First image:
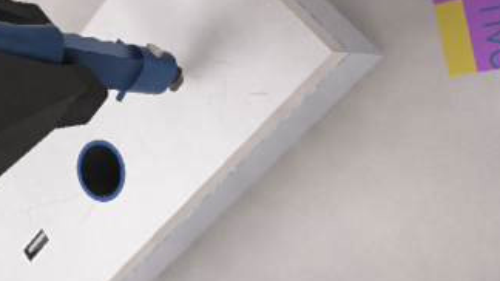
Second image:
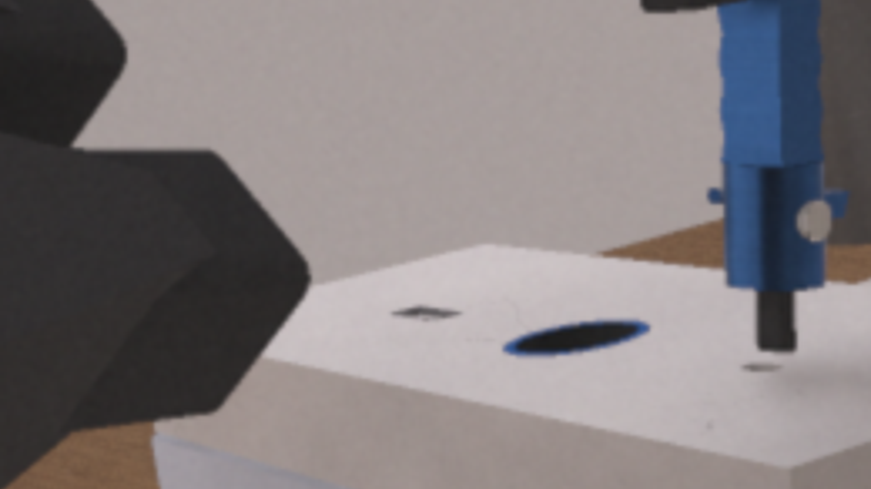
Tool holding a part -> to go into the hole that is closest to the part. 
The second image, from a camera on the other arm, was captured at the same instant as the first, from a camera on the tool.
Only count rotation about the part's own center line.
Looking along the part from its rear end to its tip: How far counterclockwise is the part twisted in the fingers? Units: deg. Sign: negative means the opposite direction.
+8.8
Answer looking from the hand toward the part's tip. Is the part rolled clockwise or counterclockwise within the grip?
counterclockwise
